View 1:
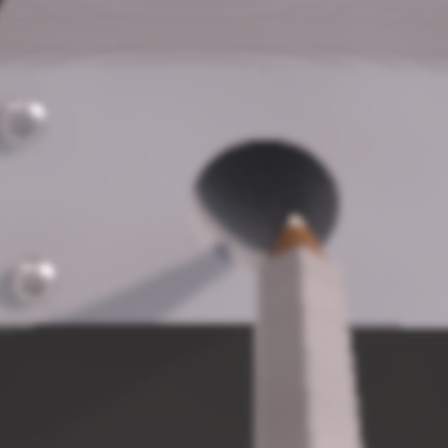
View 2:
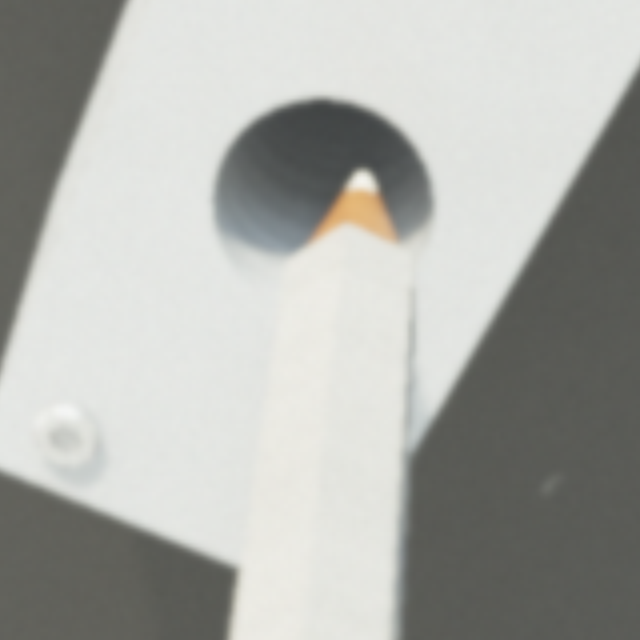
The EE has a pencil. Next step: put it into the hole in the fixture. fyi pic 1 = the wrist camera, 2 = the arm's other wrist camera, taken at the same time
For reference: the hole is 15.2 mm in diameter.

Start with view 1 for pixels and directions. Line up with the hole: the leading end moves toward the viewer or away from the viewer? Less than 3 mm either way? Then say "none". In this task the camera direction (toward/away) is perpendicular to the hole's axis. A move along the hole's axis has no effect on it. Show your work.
View 1: leading end at (295, 220), hole at (265, 206)
View 2: leading end at (363, 179), hole at (322, 209)
Let g be the gap along the axis, d the offset away from view 1's camera, and s the offset to the right in view 1
s ≈ 3.0 mm
In view 1 it looks 1.5 mm out along the axis: 0.42 g + 0.91 d - 0.02 s = 1.5
In view 2 it looks 2.4 mm across the axis (right is positive): 0.97 d + 0.26 s = 2.4
Solving: g = 0.1 mm, d = 1.7 mm
Answer: none

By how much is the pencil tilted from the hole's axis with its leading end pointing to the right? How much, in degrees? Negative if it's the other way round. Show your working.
Leading end at (295, 220)
30 mm back along its center line: (302, 374)
If it were straight, that would be at (302, 374)
The difference has a component of 0.0 px to the right
At about 11.96 px/mm, that's 0.0 / 11.96 = 0.0 mm
Its rear end leans asin(0.0 / 30) = 0° that way
Answer: 0

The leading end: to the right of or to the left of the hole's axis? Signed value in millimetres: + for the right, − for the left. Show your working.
Leading end at (295, 220), hole at (265, 206)
Gap along the axis ≈ 0.1 mm
Pushed straight in, it lands at (295, 220)
Its miss has a component of 29.9 px to the right
Scale that way ≈ 9.94 px/mm
Offset = 29.9 / 9.94 = 3.0 mm
Answer: 3.0
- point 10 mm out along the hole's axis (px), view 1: (265, 250)
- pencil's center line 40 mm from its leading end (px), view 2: (327, 536)
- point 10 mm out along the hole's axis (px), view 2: (313, 284)
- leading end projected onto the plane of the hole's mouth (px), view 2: (363, 178)
